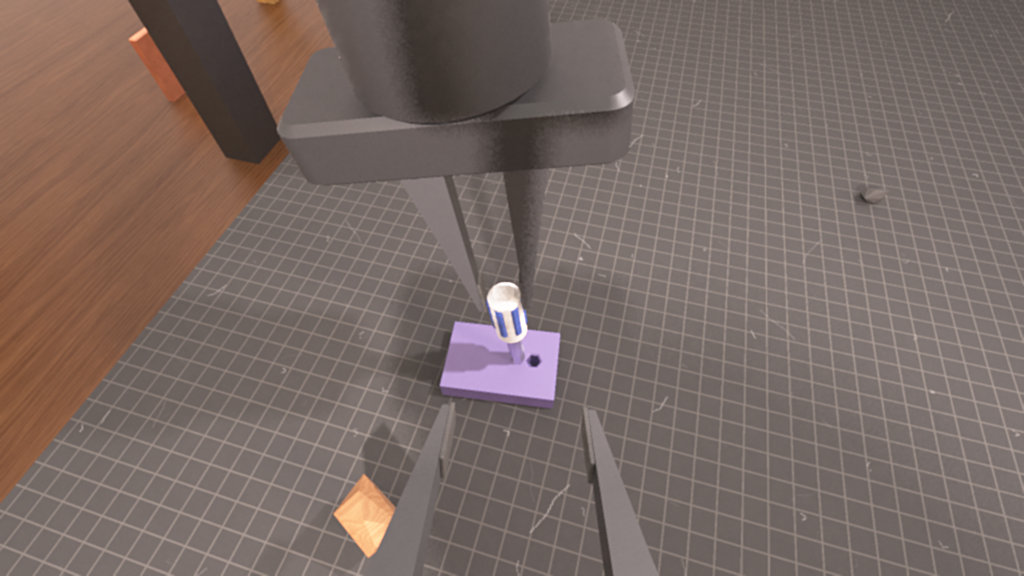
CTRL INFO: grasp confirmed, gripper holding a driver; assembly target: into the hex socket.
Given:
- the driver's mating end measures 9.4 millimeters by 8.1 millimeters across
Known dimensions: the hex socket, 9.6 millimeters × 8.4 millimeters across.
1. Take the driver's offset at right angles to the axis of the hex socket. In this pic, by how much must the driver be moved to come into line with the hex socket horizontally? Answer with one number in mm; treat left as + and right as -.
-10 mm
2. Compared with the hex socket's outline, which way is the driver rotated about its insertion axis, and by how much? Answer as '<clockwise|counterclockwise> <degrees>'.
counterclockwise 7
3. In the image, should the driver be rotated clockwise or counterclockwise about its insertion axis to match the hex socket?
clockwise
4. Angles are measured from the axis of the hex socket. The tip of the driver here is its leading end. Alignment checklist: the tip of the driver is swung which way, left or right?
right
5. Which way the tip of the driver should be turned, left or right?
It should be turned to the left.
